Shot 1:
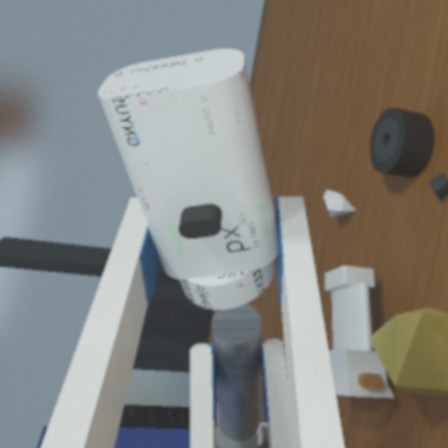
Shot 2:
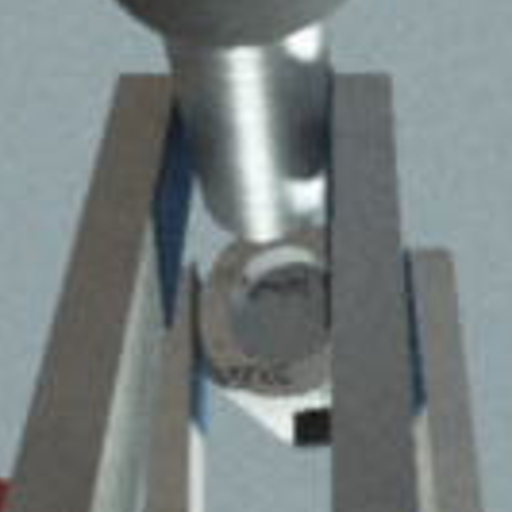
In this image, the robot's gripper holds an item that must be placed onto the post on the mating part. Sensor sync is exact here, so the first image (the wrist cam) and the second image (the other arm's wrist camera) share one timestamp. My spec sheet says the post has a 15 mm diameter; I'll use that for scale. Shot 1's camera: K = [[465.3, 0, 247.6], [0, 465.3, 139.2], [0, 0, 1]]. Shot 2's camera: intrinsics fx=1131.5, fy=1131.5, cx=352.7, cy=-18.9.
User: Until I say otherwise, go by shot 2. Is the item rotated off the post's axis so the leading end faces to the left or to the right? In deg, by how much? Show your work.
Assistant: Leading end at [284, 304]
30 mm back along its center line: [321, 353]
If it were straight, that would be at [288, 356]
The difference has a component of 32.6 px to the right
At about 6.29 px/mm, that's 32.6 / 6.29 = 5.2 mm
Its rear end leans asin(5.2 / 30) = 10° that way, so its leading end points to the left
So: Left, 10°

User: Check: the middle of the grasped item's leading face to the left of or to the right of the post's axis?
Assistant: Right

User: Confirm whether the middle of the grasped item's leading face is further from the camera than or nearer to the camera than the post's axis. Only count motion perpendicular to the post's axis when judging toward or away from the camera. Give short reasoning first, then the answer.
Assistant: Shot 2: leading end at [284, 304], post at [262, 178]
Shot 1: leading end at [228, 271], post at [236, 322]
Let g be the gap along the axis, d the offset away from shot 2's camera, and s the offset to the right in shot 2
s ≈ 1.1 mm
In shot 2 it looks 17.3 mm out along the axis: 0.37 g - 0.93 d + 0.01 s = 17.3
In shot 1 it looks 12.4 mm out along the axis: 0.62 g + 0.78 d + 0.08 s = 12.4
Solving: g = 28.8 mm, d = -7.1 mm
So: Nearer

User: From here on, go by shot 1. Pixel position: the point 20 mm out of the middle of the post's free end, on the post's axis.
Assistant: [235, 275]

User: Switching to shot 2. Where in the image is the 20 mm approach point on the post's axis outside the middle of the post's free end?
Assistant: [268, 233]

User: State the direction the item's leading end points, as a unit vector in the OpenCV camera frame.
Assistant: [-0.14, -0.50, -0.85]

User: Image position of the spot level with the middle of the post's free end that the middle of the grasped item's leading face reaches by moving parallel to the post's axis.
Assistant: [278, 236]

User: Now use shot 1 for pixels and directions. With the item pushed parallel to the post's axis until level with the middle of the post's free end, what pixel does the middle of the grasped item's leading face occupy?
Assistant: [231, 342]
